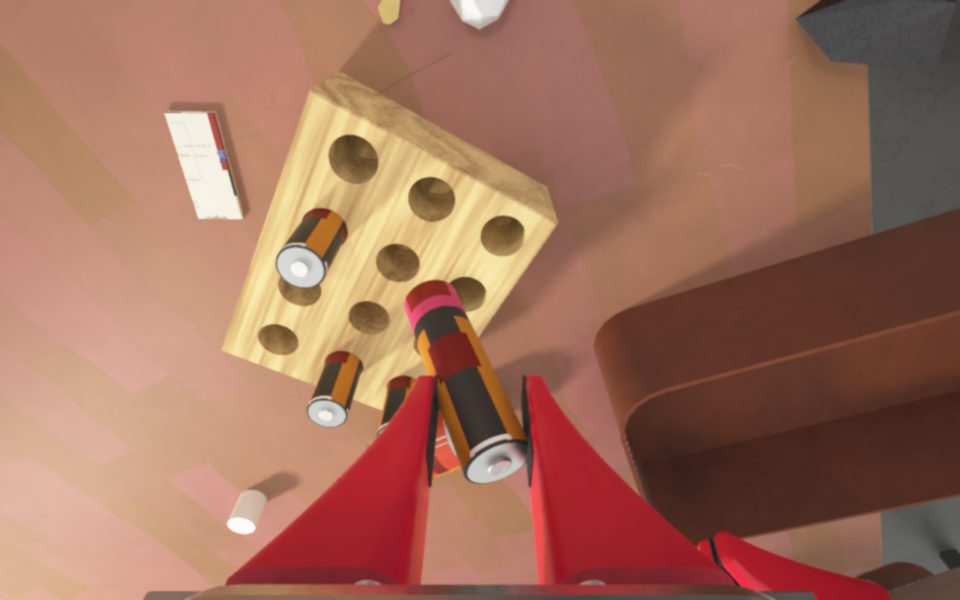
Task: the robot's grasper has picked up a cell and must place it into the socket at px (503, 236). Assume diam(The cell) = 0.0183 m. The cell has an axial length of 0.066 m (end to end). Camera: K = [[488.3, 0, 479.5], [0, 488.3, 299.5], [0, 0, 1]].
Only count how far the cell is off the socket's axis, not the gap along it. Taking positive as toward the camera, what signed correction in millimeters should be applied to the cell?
+2.0 mm

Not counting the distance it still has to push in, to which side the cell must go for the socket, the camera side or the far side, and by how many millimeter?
To the camera side, 2.0 mm.

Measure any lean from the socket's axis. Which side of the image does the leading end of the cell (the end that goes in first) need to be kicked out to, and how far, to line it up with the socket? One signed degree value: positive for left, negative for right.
-19.9°

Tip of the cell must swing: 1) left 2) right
2

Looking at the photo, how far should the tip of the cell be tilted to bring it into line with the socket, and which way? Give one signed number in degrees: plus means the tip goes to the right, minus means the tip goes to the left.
19.9°

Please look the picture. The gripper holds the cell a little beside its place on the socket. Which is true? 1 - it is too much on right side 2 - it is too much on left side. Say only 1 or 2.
2

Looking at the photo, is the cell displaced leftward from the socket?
Yes

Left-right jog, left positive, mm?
-26.8 mm

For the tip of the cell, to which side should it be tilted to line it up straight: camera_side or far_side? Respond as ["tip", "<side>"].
["tip", "far_side"]

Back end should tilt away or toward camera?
toward
